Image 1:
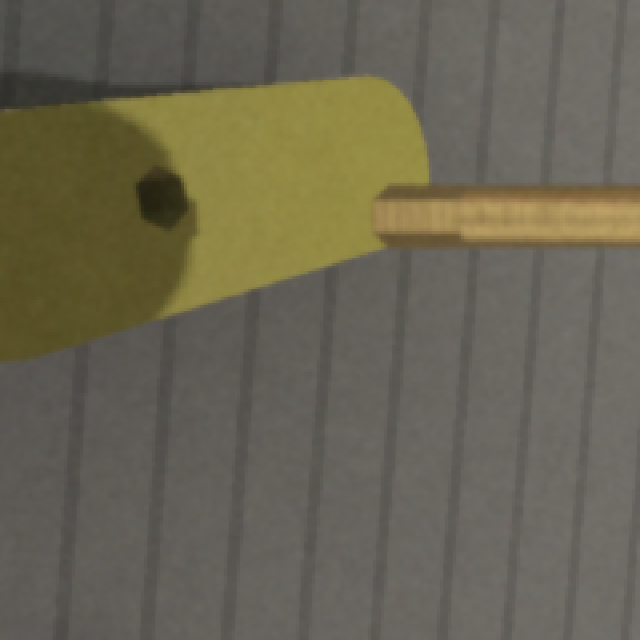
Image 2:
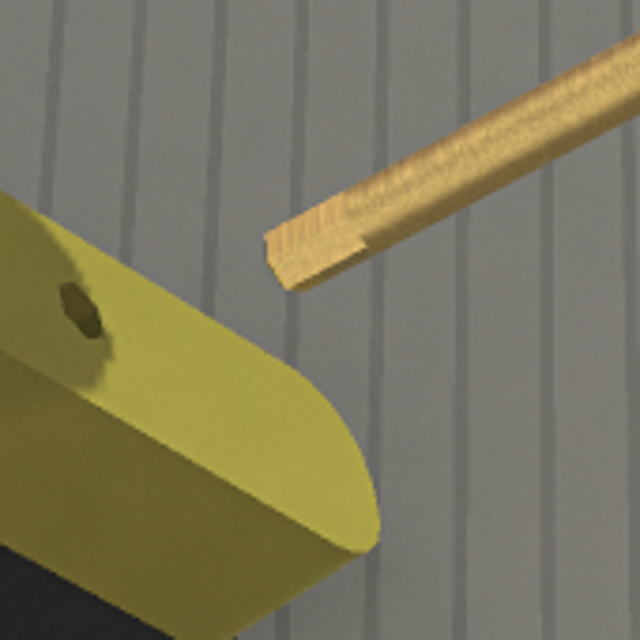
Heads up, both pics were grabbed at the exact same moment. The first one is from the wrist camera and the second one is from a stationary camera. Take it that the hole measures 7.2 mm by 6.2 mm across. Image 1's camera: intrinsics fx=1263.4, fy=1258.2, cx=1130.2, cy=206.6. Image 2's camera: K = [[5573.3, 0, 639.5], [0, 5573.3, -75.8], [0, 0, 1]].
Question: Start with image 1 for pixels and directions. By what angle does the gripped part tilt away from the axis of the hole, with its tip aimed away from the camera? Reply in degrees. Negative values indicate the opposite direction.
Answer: -2.7

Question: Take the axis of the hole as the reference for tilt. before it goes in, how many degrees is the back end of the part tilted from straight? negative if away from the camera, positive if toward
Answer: -2.7°

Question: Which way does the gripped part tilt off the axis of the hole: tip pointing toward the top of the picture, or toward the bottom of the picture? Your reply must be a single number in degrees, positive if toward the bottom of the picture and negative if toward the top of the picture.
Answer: -4.7

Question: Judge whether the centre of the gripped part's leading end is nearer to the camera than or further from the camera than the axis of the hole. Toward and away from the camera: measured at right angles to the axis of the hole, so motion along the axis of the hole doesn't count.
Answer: Further

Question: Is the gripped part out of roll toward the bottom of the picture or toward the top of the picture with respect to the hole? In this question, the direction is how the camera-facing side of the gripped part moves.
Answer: Up

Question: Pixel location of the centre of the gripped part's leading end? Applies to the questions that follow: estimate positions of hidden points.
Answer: [384, 216]

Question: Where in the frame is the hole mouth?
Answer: [162, 197]

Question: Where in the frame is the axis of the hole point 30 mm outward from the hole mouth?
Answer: [437, 175]

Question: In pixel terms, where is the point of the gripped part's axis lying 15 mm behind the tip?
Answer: [521, 216]

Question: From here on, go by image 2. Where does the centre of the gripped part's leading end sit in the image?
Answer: [281, 264]

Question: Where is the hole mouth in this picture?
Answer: [81, 310]

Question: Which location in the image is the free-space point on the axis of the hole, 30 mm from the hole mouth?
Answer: [318, 150]

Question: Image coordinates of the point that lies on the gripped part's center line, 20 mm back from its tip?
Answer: [450, 174]

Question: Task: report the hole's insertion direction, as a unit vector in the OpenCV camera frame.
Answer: [-0.79, 0.53, 0.31]

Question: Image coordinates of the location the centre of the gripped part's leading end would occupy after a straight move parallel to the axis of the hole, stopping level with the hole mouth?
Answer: [126, 368]

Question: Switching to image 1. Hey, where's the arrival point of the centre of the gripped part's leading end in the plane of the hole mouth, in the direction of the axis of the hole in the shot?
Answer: [211, 230]
